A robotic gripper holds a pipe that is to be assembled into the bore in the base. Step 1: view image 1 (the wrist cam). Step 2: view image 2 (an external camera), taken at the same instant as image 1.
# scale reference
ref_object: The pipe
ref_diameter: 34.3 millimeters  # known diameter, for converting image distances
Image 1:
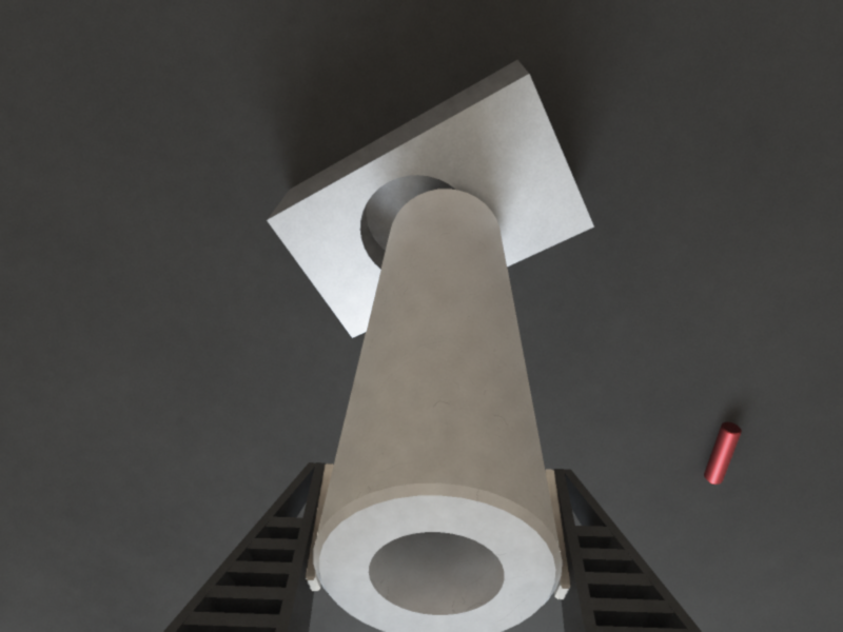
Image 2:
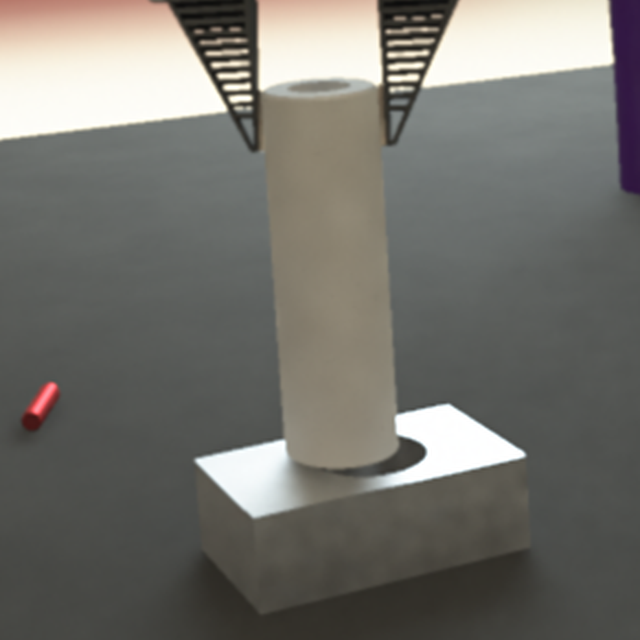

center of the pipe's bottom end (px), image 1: (445, 243)
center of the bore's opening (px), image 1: (417, 231)
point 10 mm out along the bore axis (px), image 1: (415, 245)
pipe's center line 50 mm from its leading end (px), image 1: (442, 332)
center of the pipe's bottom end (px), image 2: (341, 446)
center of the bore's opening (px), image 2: (369, 453)
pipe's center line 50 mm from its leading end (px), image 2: (331, 287)
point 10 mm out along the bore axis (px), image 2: (367, 422)
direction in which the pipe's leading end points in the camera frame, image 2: [0.07, 0.99, 0.15]
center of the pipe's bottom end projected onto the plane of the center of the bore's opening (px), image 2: (342, 450)
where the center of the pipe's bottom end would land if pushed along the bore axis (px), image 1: (445, 241)
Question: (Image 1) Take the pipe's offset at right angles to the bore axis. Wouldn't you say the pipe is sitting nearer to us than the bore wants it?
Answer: No
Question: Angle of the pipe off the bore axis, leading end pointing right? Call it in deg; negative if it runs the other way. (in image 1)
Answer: 0
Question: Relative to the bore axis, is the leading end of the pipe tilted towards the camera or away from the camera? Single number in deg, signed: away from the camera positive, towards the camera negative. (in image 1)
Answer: 0
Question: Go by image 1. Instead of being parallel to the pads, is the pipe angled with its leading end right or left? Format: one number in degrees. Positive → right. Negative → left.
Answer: 0
